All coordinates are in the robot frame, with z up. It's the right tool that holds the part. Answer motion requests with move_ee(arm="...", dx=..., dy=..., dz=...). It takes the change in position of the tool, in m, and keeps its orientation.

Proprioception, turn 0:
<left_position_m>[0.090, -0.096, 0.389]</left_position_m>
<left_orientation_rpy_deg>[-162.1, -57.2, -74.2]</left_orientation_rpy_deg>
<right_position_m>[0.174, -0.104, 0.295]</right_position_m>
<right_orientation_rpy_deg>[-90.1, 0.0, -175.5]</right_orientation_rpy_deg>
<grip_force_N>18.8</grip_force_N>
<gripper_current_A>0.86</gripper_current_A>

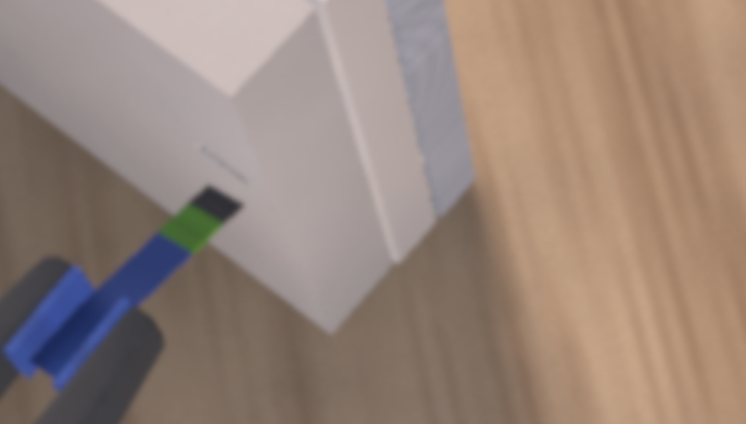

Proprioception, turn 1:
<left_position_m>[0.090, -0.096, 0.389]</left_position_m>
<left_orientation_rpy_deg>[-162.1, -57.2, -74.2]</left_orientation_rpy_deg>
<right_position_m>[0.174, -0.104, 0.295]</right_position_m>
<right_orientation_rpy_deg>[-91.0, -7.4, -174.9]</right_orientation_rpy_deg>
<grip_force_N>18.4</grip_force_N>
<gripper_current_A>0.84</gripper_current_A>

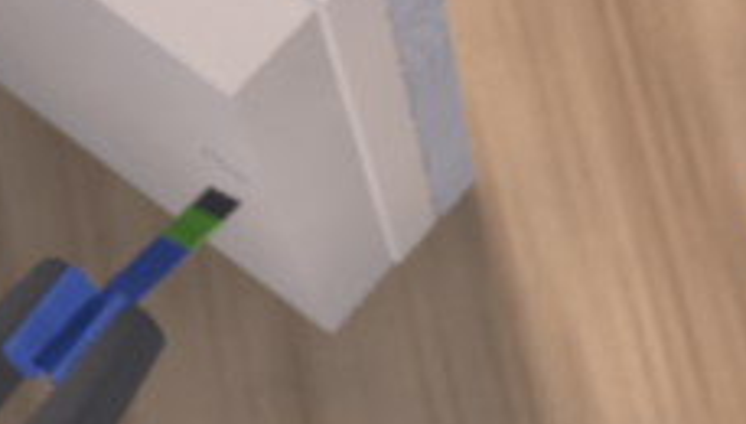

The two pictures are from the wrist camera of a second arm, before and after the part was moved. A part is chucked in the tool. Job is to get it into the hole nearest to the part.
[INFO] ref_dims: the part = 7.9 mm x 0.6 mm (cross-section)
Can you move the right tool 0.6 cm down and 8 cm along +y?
move_ee(arm="right", dx=0.000, dy=0.080, dz=-0.006)
